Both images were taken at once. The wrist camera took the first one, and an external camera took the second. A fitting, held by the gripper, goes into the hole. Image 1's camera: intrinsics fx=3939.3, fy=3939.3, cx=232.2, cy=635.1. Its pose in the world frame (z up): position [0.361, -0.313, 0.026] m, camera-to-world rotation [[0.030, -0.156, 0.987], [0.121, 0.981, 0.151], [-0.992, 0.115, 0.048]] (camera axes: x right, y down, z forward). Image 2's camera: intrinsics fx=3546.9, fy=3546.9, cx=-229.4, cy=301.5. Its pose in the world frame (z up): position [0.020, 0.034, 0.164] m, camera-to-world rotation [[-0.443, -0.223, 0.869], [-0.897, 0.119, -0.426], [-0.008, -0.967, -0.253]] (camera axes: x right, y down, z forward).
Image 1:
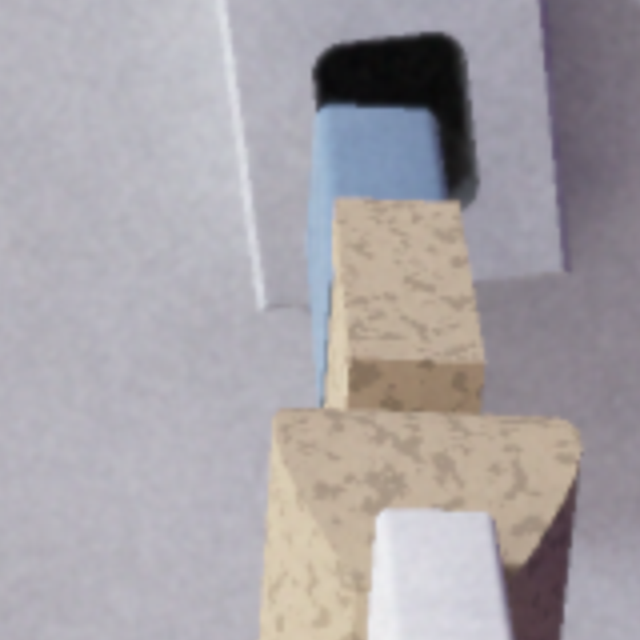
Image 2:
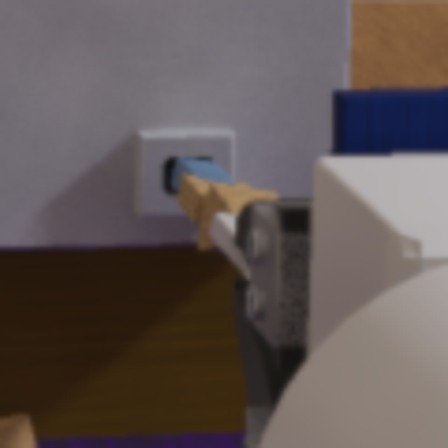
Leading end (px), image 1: (370, 183)
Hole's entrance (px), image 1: (396, 130)
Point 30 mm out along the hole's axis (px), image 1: (435, 424)
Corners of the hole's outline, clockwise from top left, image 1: (315, 51), (458, 34), (475, 206), (336, 223)
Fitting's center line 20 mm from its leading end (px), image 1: (393, 380)
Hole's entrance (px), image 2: (188, 175)
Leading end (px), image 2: (194, 174)
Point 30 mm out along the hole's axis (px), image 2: (223, 213)
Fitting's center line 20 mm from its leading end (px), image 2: (217, 199)
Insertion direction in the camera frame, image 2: [-0.09, -0.25, 0.96]
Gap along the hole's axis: 5.5 mm
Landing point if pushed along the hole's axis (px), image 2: (187, 167)
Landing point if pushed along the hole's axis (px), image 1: (365, 135)

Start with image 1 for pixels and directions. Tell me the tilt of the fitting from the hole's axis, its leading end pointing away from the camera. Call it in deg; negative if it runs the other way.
0

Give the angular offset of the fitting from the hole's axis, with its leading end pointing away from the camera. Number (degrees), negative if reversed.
0

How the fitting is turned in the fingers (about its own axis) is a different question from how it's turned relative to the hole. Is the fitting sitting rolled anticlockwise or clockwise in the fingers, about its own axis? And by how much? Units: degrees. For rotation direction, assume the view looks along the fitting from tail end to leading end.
10° clockwise

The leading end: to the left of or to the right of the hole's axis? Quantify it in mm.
1.5 mm left

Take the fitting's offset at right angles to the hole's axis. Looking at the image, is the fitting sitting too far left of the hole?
Yes

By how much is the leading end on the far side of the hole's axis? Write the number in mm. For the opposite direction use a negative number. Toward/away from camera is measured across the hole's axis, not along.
+0.1

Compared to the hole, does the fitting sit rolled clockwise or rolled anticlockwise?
Clockwise

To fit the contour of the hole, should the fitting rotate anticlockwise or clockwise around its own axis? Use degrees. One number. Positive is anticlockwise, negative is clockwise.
+10

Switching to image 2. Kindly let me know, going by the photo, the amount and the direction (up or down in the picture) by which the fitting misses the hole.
Up, 1.5 mm

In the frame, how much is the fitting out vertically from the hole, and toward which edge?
1.5 mm, toward the top edge
